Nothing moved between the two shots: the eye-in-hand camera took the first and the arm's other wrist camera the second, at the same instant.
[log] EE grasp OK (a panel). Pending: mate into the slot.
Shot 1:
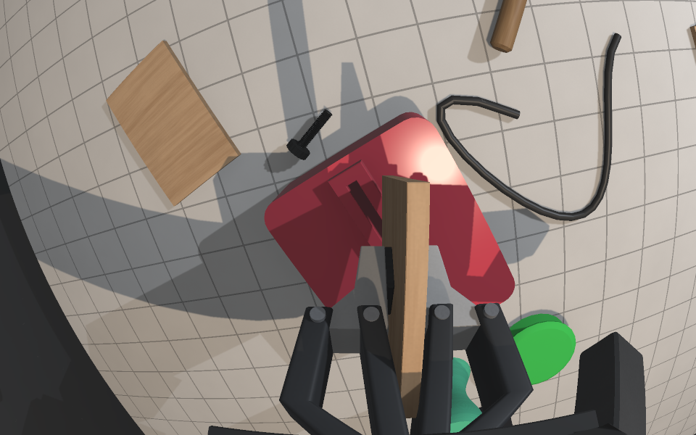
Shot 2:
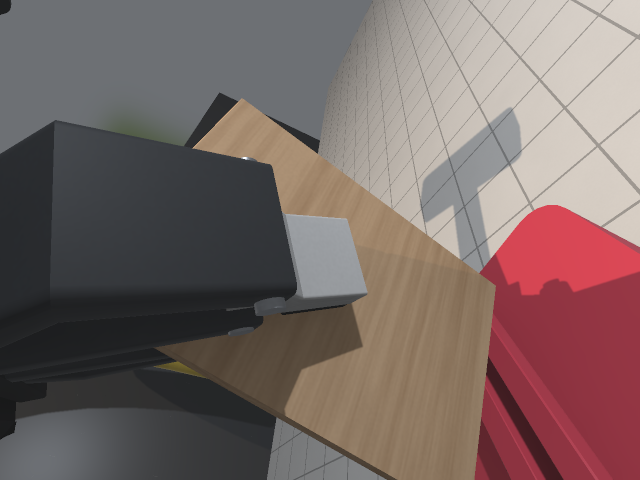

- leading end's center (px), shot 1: [387, 241]
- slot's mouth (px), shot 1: [384, 235]
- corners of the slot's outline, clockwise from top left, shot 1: [346, 186], [356, 180], [419, 279], [410, 284]
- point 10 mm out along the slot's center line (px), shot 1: [384, 243]
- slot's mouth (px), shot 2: [500, 394]
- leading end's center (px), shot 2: [477, 382]
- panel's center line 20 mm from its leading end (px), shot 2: [421, 344]
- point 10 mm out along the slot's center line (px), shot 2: [471, 385]
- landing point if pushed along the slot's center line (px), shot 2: [503, 390]
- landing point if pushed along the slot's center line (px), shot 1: [387, 233]
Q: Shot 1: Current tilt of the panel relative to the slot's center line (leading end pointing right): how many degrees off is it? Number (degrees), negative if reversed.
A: -3.8
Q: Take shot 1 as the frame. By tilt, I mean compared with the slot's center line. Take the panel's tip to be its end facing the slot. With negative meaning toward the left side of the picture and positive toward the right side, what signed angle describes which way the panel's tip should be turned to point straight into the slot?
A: +3.8°
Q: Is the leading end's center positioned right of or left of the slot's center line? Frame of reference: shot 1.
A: right
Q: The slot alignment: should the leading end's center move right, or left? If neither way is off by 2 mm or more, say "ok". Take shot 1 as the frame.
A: ok
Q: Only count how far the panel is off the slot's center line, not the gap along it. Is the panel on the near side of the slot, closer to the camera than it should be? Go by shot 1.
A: Yes
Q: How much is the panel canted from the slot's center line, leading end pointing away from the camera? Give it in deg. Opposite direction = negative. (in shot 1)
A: 12.5
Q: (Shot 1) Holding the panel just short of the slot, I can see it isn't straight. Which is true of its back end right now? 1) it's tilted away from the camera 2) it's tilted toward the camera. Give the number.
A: 2
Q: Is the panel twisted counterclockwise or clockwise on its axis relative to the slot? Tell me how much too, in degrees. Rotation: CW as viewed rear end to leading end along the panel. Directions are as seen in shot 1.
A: 31.5° clockwise
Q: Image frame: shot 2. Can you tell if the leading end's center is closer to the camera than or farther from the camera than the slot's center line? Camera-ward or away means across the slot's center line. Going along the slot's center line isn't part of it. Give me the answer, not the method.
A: closer
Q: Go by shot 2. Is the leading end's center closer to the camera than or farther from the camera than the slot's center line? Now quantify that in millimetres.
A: 0.8 mm closer
